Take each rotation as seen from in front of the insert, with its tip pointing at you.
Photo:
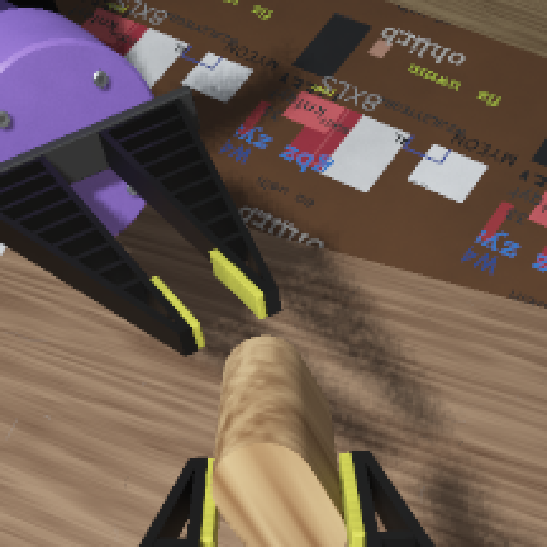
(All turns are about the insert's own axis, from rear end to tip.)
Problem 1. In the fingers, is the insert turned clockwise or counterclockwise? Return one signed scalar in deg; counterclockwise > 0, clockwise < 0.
-28

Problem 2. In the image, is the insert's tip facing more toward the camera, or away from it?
Away

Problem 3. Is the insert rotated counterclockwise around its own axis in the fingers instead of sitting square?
No
